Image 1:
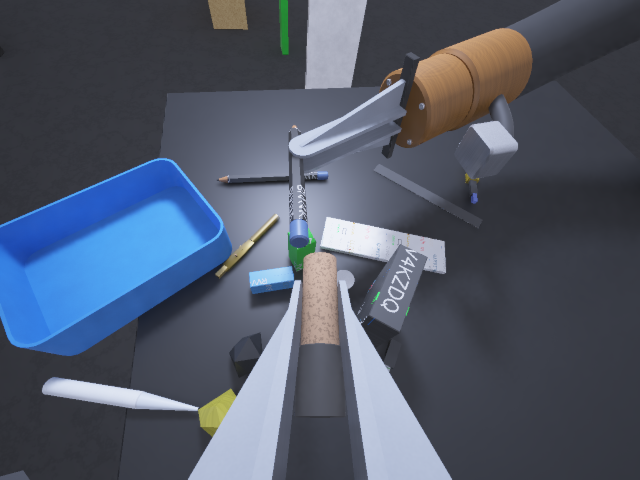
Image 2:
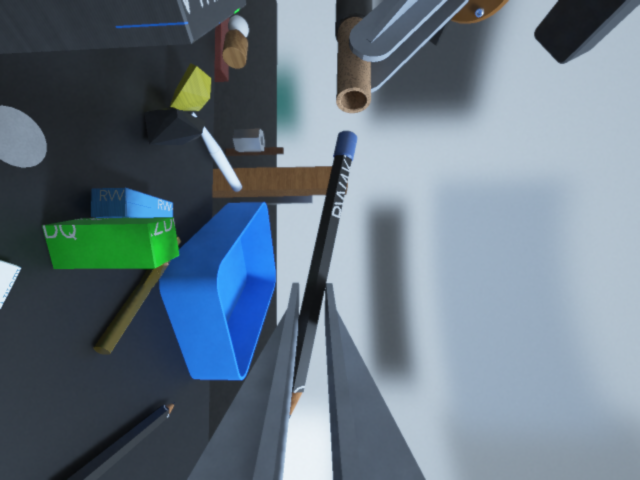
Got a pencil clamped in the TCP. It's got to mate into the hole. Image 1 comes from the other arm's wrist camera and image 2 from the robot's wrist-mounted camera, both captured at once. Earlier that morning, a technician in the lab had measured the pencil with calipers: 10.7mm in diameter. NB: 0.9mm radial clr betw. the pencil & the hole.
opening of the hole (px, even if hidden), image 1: [320, 260]
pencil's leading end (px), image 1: [299, 242]
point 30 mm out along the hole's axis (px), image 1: [320, 214]
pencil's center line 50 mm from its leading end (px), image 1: [297, 187]
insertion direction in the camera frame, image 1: [0.00, 0.85, -0.53]
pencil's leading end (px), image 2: [348, 135]
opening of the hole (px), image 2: [353, 101]
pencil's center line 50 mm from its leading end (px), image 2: [328, 225]
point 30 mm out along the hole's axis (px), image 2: [353, 154]
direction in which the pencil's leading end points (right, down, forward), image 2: [0.21, -0.96, 0.17]
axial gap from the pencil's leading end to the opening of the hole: 11 mm
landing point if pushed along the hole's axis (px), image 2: [348, 116]
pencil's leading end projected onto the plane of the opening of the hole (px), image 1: [298, 261]

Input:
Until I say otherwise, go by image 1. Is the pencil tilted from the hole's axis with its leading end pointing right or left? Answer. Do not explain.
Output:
right

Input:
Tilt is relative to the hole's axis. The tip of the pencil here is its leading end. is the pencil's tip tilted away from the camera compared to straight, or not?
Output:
no

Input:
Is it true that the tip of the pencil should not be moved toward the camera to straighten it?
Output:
Yes

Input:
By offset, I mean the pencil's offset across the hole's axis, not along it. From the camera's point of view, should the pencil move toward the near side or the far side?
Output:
Toward the near side.

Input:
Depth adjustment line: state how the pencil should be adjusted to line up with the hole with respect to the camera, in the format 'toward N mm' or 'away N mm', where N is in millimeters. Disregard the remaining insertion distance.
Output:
toward 2 mm
